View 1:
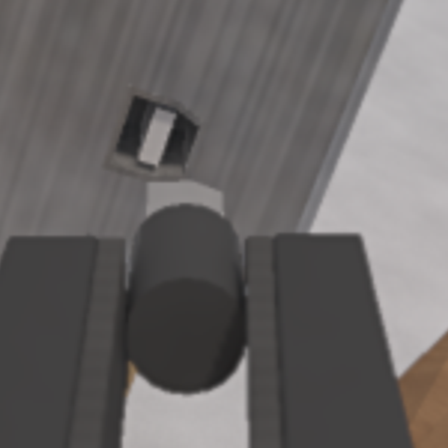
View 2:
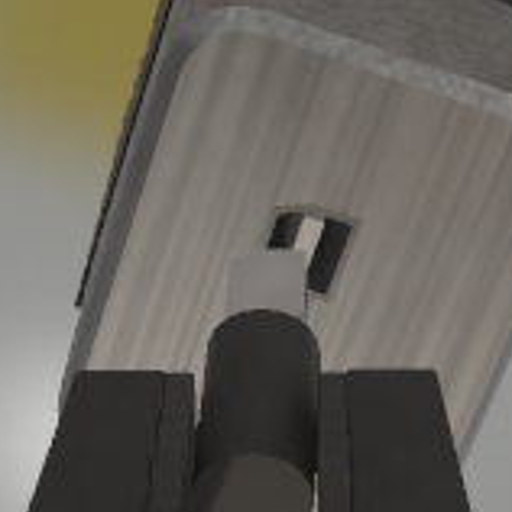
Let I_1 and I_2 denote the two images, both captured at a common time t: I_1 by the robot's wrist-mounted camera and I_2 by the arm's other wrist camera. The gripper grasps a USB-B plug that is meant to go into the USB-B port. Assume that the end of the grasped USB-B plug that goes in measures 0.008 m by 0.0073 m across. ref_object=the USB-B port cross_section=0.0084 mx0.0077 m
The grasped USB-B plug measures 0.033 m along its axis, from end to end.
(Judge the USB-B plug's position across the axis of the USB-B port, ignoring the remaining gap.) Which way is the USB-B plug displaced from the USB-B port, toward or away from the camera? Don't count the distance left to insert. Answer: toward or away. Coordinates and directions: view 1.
away

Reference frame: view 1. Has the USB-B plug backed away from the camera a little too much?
Yes

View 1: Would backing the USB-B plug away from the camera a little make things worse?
Yes

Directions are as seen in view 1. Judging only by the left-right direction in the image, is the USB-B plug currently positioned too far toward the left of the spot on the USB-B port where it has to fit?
No

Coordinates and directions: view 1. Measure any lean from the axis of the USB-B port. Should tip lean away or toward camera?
toward

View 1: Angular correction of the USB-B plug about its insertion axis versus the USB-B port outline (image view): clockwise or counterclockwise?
clockwise
